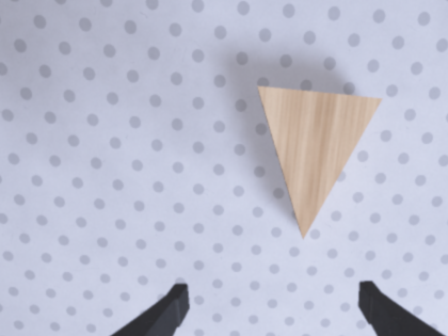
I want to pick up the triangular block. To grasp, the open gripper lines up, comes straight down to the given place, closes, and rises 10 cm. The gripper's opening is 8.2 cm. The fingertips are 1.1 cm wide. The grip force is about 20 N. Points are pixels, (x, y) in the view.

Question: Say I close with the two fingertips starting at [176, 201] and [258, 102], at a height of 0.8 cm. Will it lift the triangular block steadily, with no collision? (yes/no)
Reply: no
